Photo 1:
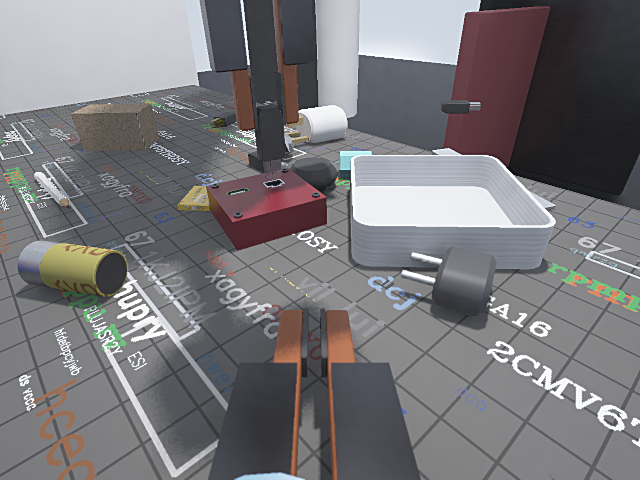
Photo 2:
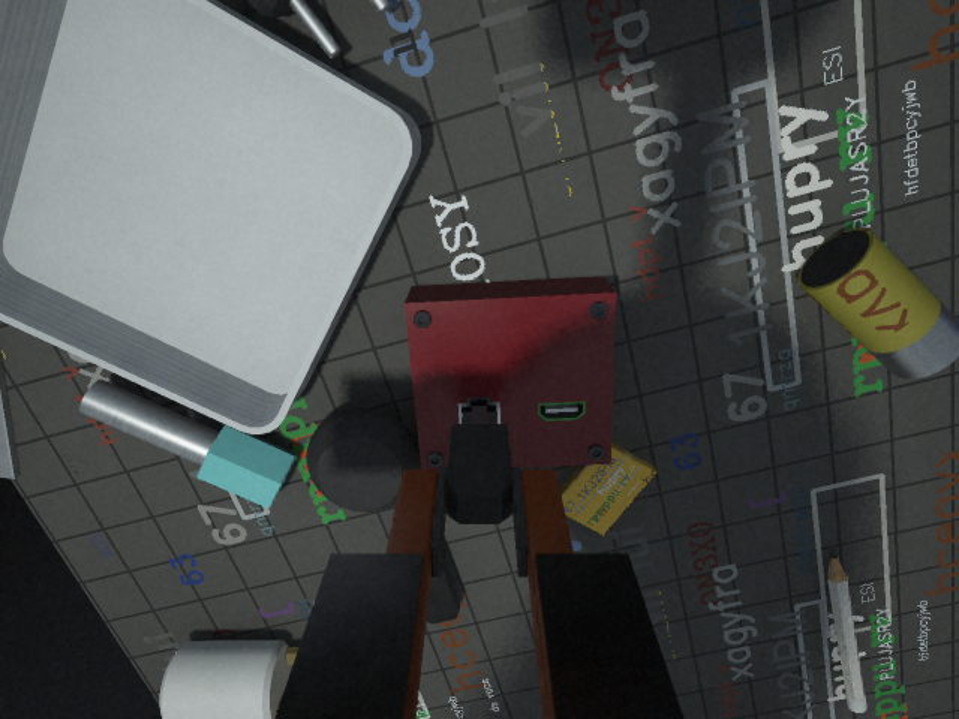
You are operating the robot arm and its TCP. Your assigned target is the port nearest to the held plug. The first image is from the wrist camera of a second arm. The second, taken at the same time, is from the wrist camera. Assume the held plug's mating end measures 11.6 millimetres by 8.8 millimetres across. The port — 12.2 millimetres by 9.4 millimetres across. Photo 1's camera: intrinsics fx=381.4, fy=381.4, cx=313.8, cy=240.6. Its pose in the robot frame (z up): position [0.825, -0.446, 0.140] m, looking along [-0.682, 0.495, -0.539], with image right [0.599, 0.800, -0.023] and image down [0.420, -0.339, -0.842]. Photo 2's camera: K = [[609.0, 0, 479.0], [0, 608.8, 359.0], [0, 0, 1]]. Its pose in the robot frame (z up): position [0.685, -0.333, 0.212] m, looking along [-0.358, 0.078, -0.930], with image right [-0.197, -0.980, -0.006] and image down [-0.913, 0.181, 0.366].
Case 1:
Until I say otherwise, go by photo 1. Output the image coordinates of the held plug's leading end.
(273, 176)
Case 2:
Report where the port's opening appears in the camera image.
(273, 183)
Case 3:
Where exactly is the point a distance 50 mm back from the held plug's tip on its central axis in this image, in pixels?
(267, 107)
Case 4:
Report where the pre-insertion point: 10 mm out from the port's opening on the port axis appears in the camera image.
(272, 170)
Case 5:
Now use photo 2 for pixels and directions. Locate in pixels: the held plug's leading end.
(479, 420)
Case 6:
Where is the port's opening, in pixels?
(479, 415)
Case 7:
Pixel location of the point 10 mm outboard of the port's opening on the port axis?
(479, 428)
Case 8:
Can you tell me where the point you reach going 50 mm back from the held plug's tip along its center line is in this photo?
(479, 508)
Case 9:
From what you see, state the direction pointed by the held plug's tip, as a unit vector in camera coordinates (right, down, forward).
[0.00, -0.37, 0.93]
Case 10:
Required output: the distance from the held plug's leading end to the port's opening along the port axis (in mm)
5.7 mm
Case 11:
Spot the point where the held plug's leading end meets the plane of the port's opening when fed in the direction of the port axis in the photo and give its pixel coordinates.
(479, 412)
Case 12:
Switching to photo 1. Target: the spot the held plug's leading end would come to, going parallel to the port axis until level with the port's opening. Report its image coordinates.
(274, 183)
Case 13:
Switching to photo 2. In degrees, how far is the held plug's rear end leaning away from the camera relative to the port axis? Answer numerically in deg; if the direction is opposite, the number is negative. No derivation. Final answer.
0
